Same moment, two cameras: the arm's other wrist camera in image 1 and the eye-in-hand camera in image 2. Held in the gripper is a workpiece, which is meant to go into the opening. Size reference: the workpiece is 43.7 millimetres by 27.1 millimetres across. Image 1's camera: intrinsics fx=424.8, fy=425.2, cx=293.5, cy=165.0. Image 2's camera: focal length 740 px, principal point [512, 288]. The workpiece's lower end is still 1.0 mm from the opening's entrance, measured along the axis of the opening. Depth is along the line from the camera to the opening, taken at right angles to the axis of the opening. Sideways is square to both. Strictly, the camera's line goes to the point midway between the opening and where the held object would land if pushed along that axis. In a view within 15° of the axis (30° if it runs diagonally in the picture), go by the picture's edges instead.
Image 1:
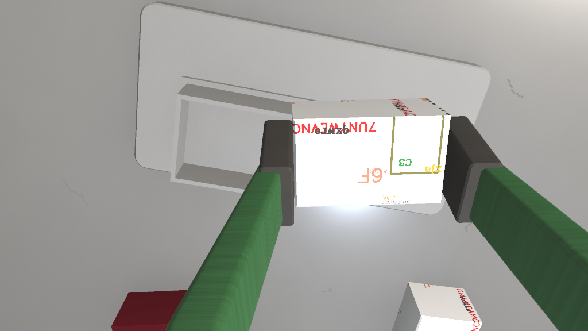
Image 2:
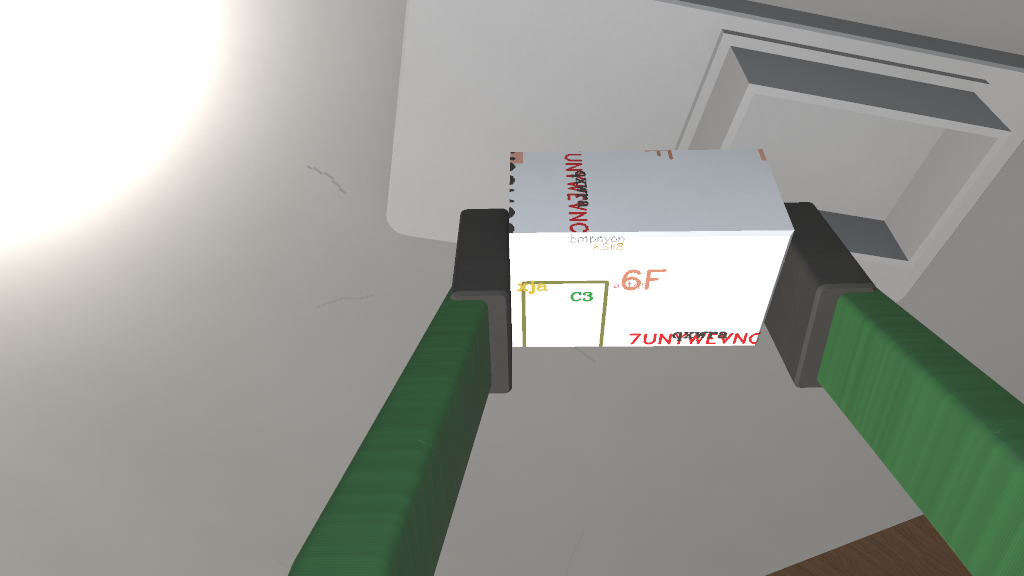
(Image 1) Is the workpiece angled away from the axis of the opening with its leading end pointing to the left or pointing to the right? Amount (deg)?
left, 1 degree
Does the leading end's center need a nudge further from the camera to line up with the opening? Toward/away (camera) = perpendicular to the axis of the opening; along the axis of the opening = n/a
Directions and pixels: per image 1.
yes
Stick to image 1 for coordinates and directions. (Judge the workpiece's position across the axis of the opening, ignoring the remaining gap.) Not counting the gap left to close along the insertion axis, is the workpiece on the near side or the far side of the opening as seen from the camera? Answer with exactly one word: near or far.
near
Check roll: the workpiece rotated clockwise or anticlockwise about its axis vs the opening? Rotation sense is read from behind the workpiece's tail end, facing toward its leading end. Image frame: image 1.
anticlockwise
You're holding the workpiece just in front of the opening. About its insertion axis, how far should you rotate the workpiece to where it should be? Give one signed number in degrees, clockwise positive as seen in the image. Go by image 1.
+12°
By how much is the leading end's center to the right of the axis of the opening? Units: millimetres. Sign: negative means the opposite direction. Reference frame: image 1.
39
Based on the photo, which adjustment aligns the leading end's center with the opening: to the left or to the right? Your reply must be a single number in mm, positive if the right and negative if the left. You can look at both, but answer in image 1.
-39
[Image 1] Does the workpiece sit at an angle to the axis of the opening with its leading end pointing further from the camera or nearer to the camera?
further
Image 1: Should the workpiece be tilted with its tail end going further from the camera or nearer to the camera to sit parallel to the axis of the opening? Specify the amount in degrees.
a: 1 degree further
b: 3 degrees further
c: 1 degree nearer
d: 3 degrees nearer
b
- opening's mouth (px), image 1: [244, 151]
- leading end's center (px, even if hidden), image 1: [357, 139]
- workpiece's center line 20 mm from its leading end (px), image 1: [368, 160]
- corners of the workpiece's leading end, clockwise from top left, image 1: [293, 103], [424, 99], [417, 173], [295, 176]
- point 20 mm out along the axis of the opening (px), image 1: [238, 177]
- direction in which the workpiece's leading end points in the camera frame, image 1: [-0.02, -0.36, 0.93]
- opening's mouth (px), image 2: [838, 184]
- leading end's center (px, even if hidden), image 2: [628, 209]
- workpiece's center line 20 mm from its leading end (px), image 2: [640, 284]
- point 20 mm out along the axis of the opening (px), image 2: [878, 254]
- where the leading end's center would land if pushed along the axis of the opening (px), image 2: [627, 205]
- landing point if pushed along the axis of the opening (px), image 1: [357, 138]
